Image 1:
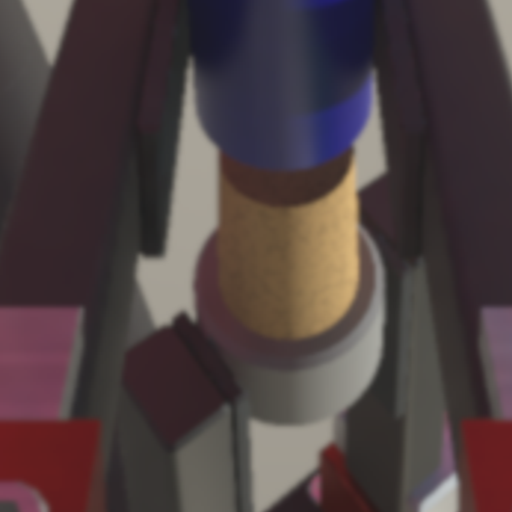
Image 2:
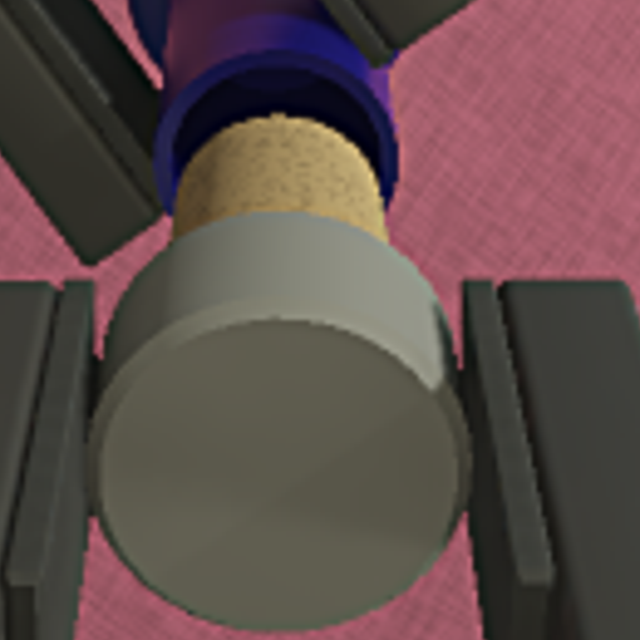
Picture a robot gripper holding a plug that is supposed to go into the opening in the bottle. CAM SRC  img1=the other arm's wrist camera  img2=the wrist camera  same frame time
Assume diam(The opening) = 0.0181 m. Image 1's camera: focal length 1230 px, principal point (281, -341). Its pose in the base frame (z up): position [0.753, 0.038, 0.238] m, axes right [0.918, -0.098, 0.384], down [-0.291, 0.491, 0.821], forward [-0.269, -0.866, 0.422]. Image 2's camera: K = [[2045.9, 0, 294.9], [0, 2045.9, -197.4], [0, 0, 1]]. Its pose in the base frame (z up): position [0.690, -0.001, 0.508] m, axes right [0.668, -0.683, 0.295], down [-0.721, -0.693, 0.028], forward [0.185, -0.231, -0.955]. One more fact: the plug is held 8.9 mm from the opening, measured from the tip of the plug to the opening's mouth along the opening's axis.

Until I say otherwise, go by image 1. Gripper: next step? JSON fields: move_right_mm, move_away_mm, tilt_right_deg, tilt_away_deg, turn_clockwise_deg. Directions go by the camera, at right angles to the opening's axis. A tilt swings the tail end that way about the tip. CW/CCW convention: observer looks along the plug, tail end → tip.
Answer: {"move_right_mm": -0.1, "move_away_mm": 0.0, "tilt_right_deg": 0, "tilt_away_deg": 0, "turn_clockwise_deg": 0}
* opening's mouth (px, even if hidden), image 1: (283, 95)
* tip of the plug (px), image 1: (285, 148)
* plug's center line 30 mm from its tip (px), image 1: (288, 306)
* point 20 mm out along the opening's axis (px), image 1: (286, 209)
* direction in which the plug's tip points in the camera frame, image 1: [-0.01, -0.88, -0.47]
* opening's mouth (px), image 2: (276, 163)
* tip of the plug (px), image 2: (278, 211)
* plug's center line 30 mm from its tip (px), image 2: (278, 419)
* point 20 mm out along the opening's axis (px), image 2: (278, 280)
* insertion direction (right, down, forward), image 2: [-0.02, -0.27, 0.96]
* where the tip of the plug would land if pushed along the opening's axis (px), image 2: (277, 162)
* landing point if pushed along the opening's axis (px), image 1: (284, 96)
